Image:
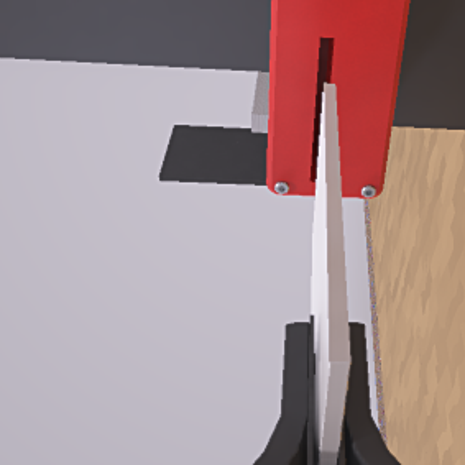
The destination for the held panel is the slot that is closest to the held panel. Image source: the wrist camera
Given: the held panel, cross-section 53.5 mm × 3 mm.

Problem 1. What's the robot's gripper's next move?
It's lined up and straight, so push it straight in.

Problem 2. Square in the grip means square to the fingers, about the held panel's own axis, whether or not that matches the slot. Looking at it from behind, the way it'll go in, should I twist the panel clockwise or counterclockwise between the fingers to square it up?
counterclockwise

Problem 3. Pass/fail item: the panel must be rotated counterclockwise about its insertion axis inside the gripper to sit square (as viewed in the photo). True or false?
True

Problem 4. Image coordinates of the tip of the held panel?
(323, 165)

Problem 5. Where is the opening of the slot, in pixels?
(321, 114)

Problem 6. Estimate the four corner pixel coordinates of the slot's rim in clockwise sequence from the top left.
(319, 37), (334, 38), (322, 182), (309, 181)

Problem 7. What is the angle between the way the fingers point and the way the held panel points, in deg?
6

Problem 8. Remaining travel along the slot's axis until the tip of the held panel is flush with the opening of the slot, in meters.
0.0270 m

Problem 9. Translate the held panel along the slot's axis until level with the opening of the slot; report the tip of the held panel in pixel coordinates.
(322, 115)

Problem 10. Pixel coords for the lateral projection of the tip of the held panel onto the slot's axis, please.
(322, 165)

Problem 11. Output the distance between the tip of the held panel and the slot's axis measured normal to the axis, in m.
0.0003
